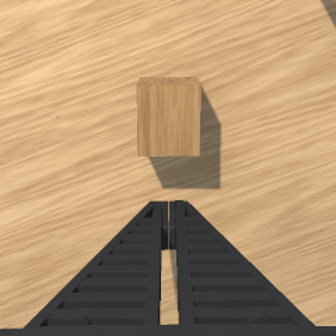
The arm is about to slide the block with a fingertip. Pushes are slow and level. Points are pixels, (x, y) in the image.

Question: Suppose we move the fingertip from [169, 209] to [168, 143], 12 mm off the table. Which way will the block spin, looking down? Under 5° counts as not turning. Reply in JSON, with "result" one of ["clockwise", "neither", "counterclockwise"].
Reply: {"result": "neither"}
